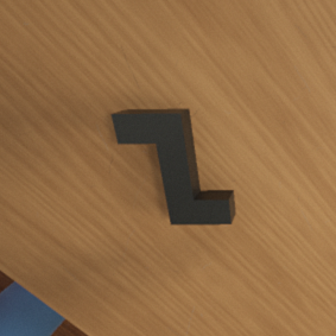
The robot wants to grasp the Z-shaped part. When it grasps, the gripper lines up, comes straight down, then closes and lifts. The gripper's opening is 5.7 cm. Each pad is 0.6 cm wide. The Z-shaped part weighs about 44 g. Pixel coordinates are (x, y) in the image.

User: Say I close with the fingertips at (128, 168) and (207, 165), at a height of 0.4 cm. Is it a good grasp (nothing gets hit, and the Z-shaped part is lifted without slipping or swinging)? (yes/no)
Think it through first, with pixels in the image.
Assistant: Way in: clear.
The fingers overlap it by 1.6 cm from their tips.
Width at the pads: 1.8 cm
Once gripped, the pads press on it head-on.
Weight: about 44 g
Center of mass: (179, 168), 0.1 cm horizontally from the middle of where it's gripped
The pads can hold that.
Answer: yes
